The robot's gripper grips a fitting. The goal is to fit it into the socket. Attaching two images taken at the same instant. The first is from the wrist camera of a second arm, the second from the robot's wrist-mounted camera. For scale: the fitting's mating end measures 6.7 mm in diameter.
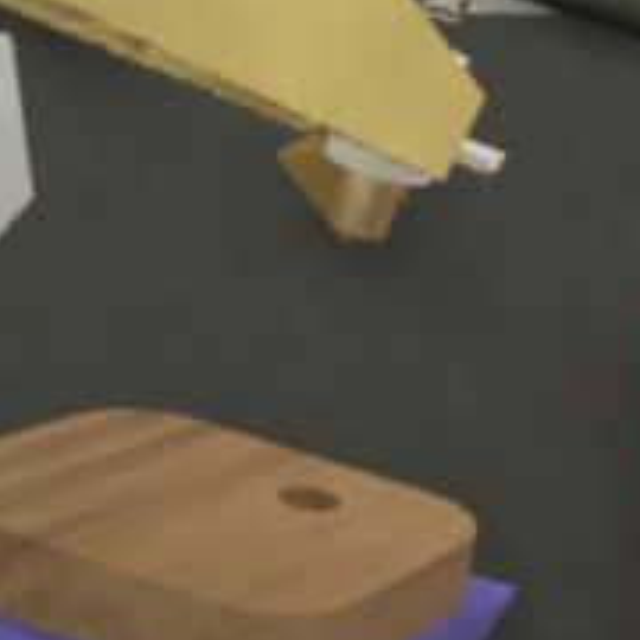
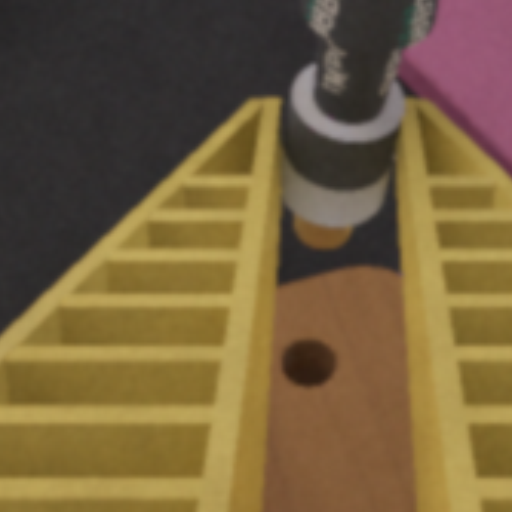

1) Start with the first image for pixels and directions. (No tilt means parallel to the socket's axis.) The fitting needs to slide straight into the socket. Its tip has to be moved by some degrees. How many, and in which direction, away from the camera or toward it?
4 degrees, toward the camera.
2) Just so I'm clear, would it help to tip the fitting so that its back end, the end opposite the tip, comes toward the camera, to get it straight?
No
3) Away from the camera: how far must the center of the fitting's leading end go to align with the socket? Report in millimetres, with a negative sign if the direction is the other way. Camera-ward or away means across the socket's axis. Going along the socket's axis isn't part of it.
+2.6
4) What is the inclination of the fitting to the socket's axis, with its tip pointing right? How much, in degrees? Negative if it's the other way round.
-7
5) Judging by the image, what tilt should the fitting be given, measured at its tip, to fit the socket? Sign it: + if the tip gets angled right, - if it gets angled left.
7°
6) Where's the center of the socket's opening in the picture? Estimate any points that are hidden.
[310, 498]
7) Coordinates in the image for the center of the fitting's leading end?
[357, 229]
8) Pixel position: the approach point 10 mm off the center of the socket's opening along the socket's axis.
[324, 416]
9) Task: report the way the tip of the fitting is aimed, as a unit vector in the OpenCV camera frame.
[-0.32, 0.93, 0.17]
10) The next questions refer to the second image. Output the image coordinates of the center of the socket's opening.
[309, 361]
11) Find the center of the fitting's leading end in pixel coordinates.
[322, 227]
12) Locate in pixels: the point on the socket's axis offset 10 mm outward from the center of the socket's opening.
[307, 321]
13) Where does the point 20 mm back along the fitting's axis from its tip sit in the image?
[346, 111]
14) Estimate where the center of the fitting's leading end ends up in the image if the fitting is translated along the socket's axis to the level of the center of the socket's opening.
[324, 372]
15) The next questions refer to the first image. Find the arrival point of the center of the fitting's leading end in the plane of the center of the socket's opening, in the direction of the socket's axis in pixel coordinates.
[310, 506]
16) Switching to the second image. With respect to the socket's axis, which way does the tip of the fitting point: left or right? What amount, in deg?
8 deg left
